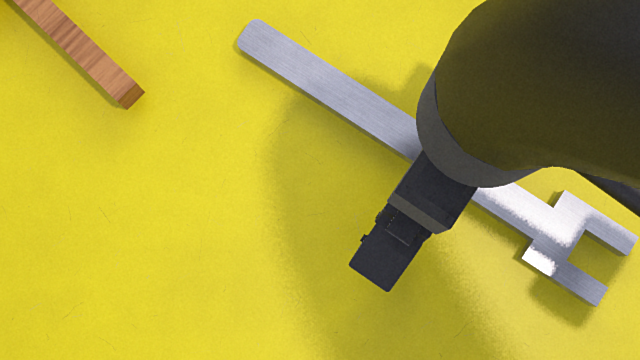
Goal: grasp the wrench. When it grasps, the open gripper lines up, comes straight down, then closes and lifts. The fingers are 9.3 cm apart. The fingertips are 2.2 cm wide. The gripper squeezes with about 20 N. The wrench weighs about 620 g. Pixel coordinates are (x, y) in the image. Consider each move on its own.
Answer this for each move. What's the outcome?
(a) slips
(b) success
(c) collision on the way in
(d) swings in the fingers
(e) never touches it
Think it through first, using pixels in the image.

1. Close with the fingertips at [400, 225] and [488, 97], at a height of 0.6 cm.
Way in: clear.
The fingers overlap it by 0.7 cm from their tips.
Width at the pads: 2.1 cm
Once gripped, the pads press on it head-on.
Weight: about 620 g
Center of mass: [442, 161], 0.1 cm horizontally from the middle of where it's gripped
The pads can hold that.
Answer: b

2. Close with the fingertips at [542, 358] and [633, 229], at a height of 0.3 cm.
Way in: clear.
The fingers overlap it by 1.0 cm from their tips.
Width at the pads: 4.6 cm
Once gripped, the pads press on it head-on.
Weight: about 620 g
Center of mass: [442, 161], 11.1 cm horizontally from the middle of where it's gripped
That's more twist than the pads can resist.
Answer: d
